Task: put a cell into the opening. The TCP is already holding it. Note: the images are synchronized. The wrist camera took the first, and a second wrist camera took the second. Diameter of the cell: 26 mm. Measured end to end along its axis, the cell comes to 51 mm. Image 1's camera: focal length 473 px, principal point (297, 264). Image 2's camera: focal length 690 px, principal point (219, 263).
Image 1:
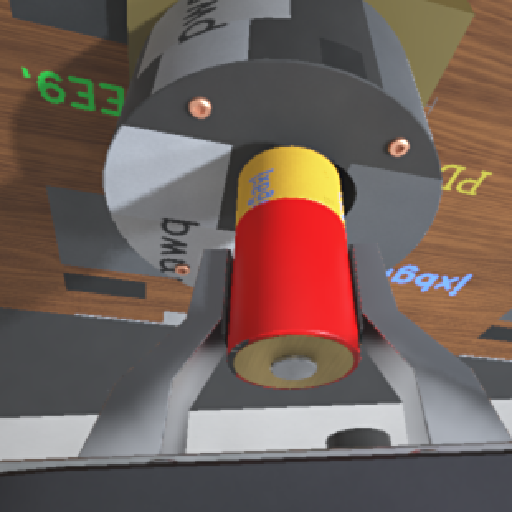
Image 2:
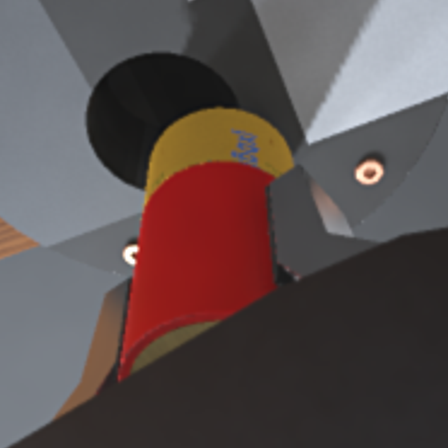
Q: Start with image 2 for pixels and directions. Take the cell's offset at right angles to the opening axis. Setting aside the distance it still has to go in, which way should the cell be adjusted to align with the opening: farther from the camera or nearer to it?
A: Nearer
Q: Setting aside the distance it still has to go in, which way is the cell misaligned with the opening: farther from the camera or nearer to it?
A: Farther
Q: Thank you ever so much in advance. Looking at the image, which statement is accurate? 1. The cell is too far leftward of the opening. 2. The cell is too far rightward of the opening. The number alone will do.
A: 2
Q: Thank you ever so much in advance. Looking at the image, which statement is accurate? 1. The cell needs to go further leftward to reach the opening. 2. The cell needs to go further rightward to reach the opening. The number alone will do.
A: 1
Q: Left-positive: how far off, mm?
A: -10.8 mm
